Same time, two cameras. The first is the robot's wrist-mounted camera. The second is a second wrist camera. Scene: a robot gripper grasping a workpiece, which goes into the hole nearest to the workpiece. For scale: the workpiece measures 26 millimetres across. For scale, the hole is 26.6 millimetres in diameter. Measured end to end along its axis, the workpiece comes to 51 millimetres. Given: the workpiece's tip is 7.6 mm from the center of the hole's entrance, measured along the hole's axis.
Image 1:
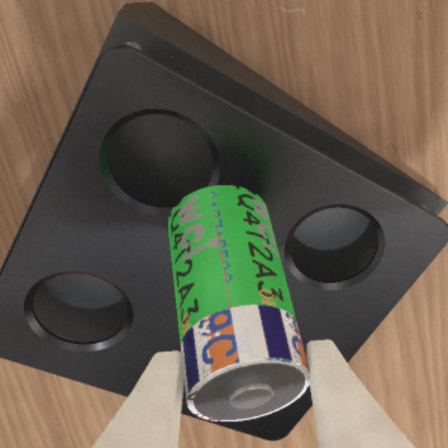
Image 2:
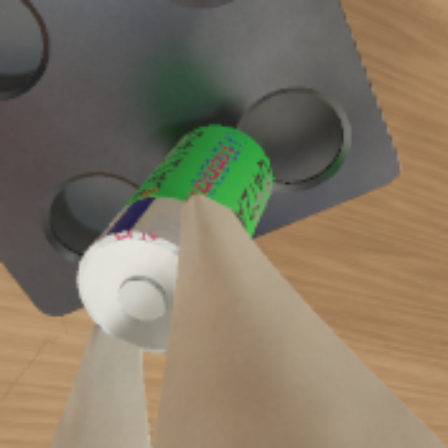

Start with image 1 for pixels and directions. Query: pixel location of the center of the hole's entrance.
[161, 164]
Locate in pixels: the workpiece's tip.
[219, 220]
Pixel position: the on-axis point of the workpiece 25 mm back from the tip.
[233, 296]
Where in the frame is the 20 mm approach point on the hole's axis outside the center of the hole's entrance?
[151, 201]
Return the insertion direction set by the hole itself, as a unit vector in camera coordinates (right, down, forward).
[-0.14, -0.52, 0.84]
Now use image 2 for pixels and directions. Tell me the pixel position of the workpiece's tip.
[221, 173]
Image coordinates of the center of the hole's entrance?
[293, 141]
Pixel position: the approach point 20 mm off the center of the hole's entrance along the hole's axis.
[305, 181]
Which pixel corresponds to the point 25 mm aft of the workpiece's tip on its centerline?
[188, 225]
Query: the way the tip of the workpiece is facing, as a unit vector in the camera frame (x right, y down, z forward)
[0.22, -0.37, 0.90]
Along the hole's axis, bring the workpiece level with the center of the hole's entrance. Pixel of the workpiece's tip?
[220, 159]
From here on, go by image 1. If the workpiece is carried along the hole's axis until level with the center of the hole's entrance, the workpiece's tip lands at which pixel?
[219, 206]
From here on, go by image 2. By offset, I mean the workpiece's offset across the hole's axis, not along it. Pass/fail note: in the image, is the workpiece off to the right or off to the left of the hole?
Off to the left
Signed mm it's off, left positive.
19.0 mm
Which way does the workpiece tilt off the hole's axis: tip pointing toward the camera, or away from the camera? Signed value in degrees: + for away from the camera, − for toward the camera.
7
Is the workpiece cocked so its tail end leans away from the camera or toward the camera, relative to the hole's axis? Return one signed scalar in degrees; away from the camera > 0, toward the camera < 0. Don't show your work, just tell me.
-7
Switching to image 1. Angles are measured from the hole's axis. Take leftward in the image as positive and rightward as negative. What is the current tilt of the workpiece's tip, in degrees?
11°
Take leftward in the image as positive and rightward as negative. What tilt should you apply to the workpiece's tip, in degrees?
-11°
